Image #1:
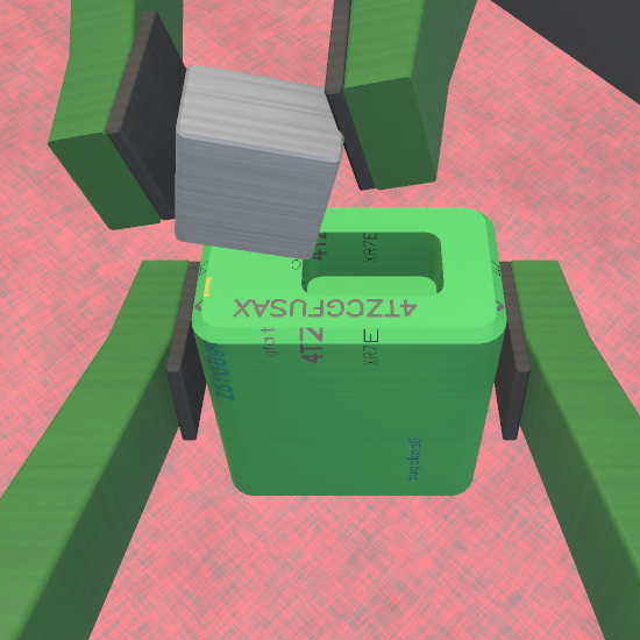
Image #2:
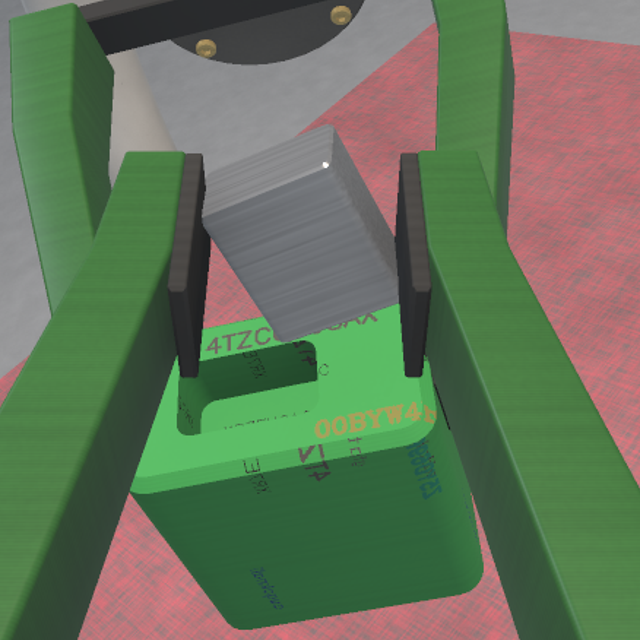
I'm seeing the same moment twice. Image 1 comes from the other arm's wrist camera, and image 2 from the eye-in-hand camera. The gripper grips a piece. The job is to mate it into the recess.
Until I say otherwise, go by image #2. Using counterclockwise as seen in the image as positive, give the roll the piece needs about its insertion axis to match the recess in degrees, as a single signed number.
2

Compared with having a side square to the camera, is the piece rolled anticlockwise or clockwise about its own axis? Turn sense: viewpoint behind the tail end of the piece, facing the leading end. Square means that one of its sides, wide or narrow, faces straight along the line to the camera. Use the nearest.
Clockwise

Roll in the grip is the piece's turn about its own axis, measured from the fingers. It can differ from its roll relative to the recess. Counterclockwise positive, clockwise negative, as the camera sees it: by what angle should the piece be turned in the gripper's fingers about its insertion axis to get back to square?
3°

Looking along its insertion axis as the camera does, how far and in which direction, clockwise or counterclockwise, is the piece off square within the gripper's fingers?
It's 3° clockwise off square in the fingers.

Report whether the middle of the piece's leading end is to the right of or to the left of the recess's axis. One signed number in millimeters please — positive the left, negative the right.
-19.3

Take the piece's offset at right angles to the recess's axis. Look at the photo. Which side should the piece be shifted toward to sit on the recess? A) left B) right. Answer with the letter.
A

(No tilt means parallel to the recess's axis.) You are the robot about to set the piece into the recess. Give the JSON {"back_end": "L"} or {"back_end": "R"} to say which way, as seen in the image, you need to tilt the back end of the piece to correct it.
{"back_end": "R"}

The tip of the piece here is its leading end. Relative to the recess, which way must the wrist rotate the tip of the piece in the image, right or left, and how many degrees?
Left, 8 degrees

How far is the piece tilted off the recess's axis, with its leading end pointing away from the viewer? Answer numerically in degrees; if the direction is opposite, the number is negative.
-15

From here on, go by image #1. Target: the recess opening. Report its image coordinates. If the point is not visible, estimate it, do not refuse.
[372, 263]

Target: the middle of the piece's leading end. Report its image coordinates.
[247, 219]

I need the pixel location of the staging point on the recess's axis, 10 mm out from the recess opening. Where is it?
[373, 220]

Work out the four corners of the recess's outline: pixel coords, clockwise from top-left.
[304, 232], [440, 232], [445, 295], [300, 295]

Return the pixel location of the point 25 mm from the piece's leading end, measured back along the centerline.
[264, 114]

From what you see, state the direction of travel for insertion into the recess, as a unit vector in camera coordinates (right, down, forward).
[0.00, 0.61, 0.79]

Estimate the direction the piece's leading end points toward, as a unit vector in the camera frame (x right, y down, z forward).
[-0.20, 0.41, 0.89]

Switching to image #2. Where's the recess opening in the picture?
[246, 387]

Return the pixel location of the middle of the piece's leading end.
[343, 299]

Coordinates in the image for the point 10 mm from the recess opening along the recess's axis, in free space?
[227, 350]

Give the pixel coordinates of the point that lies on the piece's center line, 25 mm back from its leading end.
[266, 171]

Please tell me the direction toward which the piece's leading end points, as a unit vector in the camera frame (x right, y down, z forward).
[0.44, 0.74, 0.50]

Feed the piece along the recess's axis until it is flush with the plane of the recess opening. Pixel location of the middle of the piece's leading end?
[362, 350]

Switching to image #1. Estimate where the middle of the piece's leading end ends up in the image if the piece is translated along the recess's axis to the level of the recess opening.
[256, 275]
